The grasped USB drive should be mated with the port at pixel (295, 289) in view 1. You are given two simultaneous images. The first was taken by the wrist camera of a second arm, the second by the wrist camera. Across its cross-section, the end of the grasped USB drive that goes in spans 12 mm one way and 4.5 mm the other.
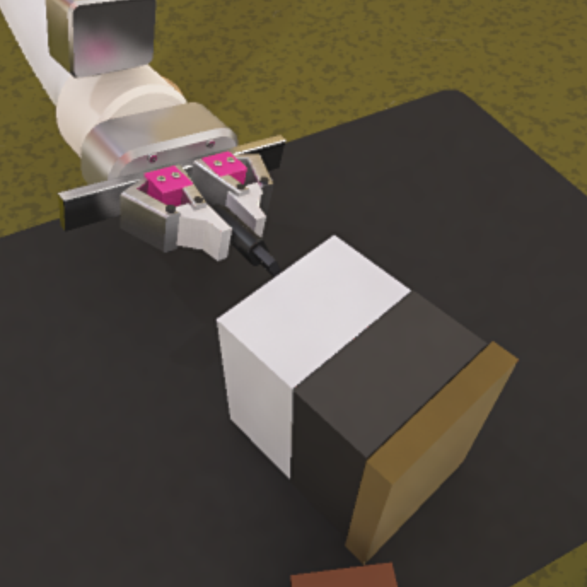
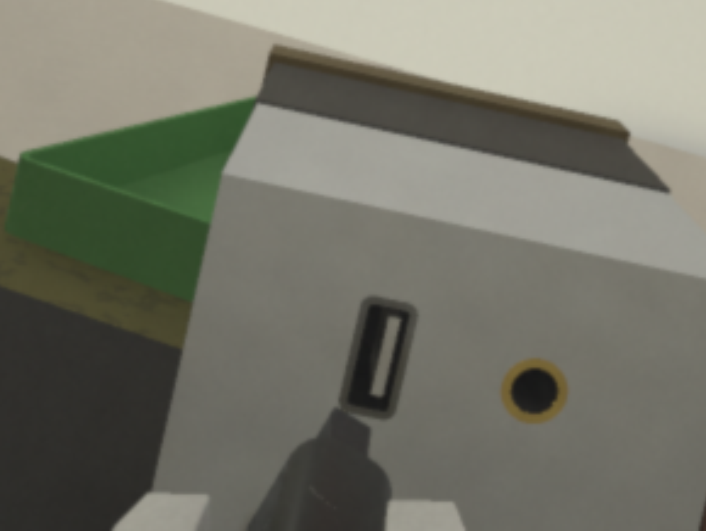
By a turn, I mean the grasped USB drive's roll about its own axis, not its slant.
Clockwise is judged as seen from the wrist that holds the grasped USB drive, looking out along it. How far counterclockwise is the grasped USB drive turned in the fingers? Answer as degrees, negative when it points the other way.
-31
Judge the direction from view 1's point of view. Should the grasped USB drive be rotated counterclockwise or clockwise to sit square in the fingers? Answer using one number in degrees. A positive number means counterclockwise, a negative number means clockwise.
-31
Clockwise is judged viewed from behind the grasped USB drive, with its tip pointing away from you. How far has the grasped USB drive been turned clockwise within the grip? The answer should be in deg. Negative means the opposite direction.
31
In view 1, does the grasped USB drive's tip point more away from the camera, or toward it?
Toward
